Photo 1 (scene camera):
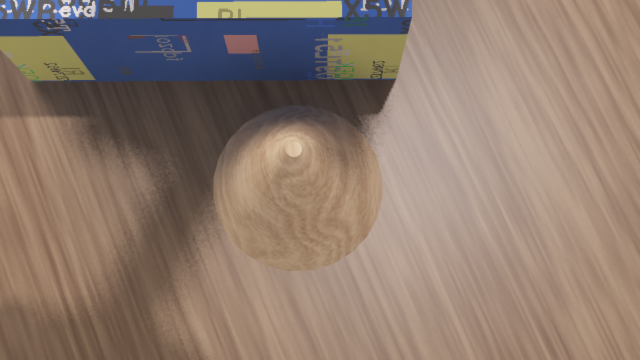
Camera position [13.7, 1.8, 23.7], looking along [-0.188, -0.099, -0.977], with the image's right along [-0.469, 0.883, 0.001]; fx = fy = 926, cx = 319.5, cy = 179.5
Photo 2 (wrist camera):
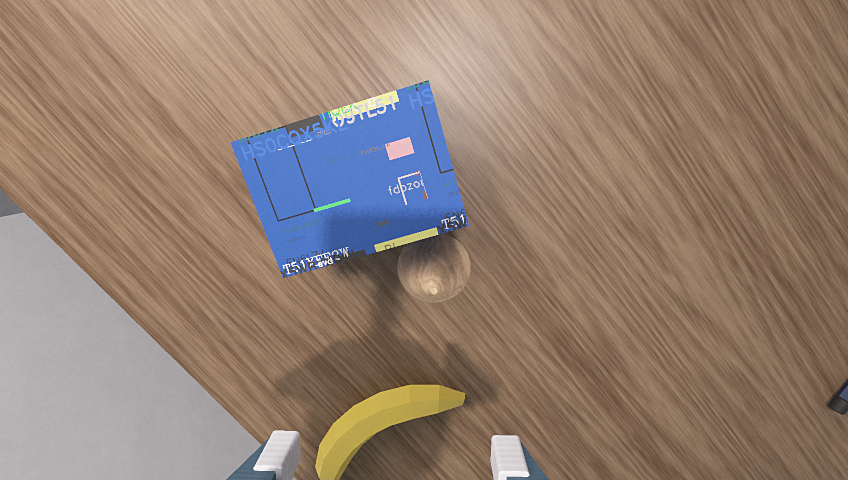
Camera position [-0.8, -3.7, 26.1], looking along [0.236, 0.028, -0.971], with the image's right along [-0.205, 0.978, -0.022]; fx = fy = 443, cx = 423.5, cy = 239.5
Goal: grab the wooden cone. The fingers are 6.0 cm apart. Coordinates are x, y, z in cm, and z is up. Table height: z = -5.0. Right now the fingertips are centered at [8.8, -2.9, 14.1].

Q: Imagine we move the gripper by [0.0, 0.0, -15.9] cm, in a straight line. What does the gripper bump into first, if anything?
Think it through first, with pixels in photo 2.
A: Path of the gripper's tip: [395, 446] to [415, 281]
Height above the table: 19.1 cm to 3.2 cm
Nothing is in the way.
Answer: Nothing

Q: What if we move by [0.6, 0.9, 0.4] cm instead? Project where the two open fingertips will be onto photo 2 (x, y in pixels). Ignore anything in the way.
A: [322, 474] and [516, 478]
